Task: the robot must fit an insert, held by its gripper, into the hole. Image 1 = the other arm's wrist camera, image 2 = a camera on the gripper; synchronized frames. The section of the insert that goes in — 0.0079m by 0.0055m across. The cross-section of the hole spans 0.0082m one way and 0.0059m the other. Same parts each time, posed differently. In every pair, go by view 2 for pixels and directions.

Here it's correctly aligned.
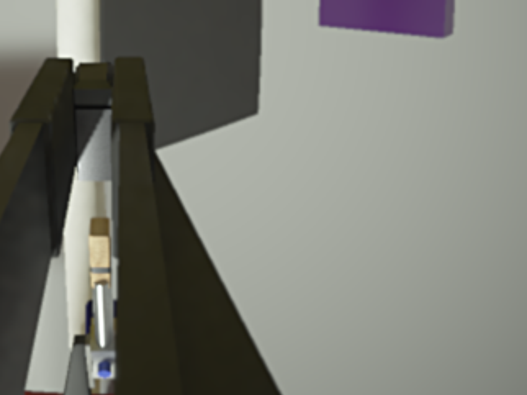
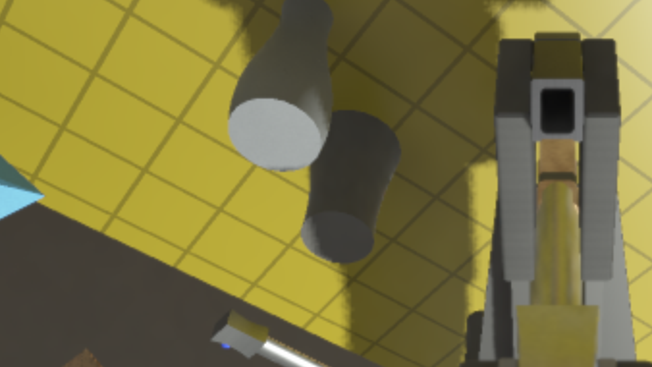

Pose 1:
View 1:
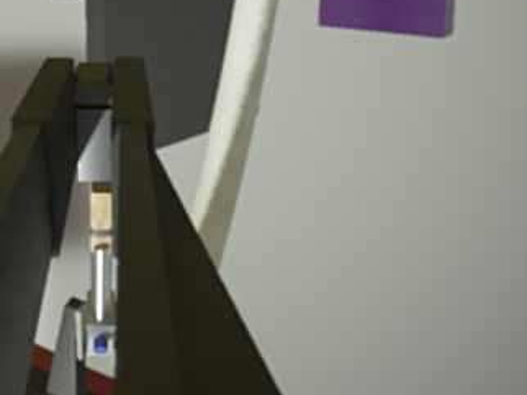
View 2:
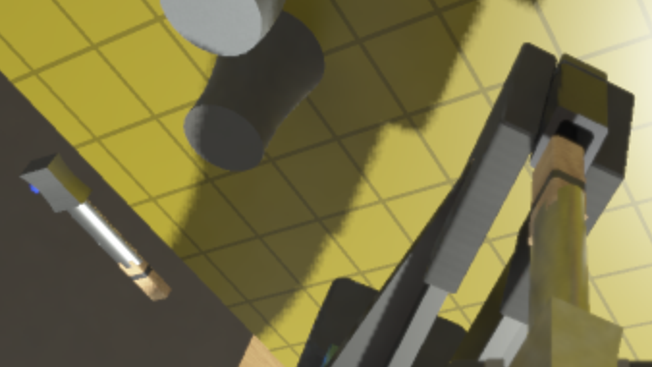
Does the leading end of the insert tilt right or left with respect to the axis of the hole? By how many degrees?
2° left

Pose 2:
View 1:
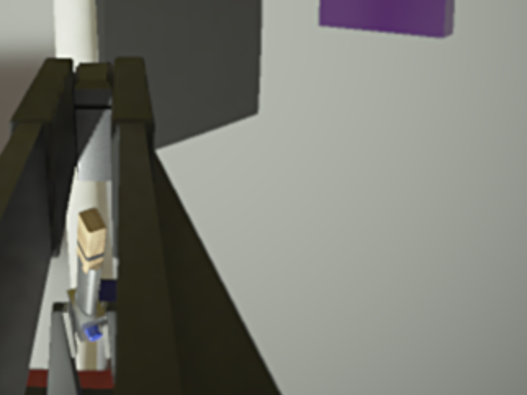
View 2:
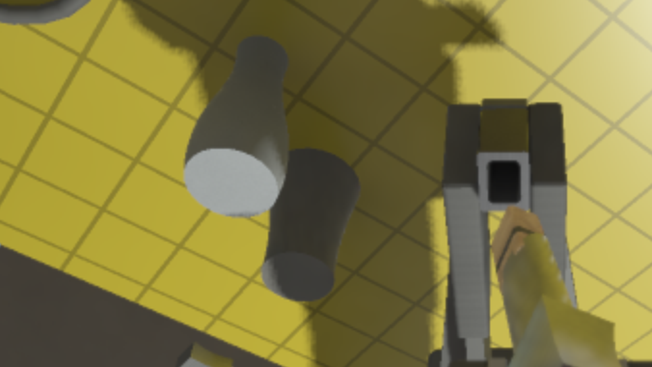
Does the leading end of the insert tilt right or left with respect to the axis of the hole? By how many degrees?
5° left

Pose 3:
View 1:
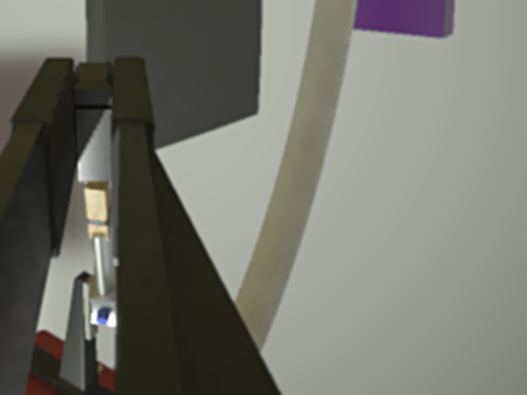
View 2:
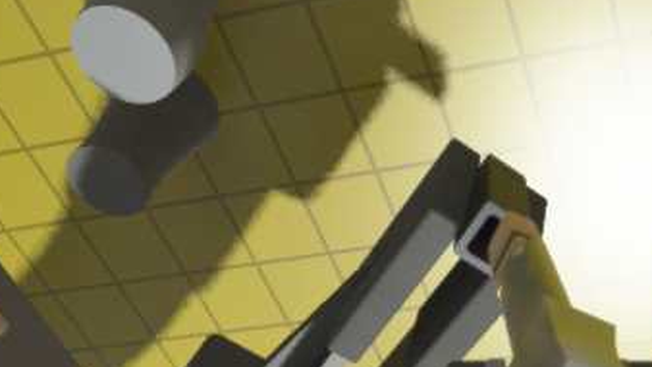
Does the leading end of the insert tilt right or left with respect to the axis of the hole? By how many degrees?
4° left

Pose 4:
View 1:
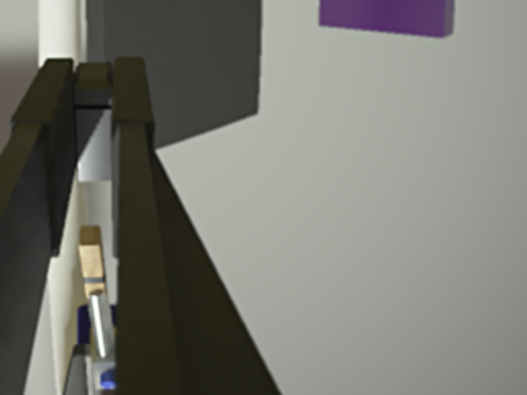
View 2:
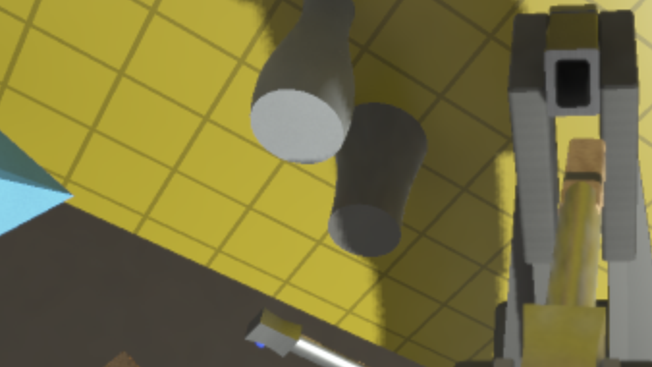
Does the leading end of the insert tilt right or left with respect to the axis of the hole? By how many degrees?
3° right
